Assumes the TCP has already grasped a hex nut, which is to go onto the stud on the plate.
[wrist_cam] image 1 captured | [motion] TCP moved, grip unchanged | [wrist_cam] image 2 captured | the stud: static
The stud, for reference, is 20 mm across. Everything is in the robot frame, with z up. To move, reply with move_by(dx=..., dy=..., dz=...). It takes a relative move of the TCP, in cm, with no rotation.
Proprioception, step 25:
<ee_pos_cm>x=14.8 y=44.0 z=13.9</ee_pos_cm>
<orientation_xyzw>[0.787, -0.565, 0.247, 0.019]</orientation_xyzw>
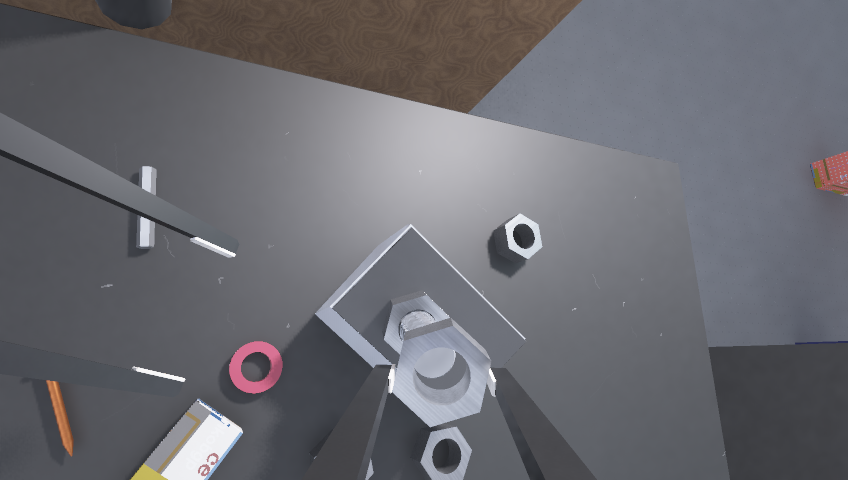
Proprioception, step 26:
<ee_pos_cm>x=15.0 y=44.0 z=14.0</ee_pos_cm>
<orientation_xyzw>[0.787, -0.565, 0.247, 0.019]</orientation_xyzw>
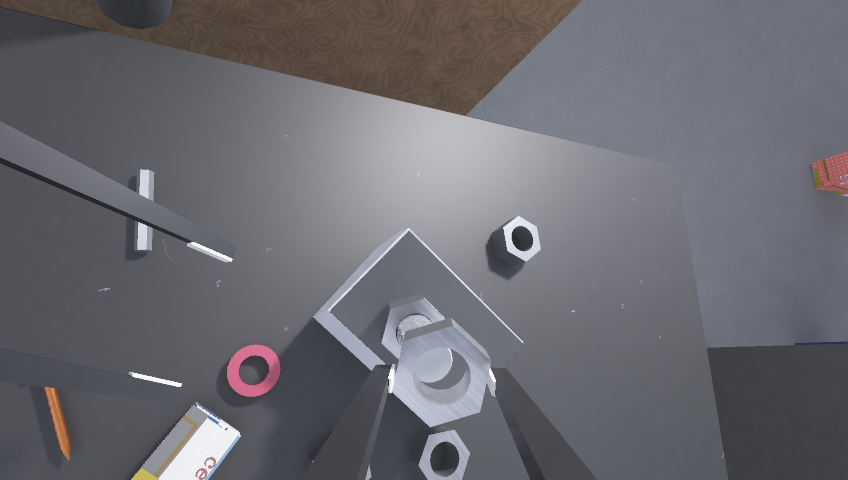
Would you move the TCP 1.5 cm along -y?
move_by(dx=0.0, dy=-1.5, dz=0.0)
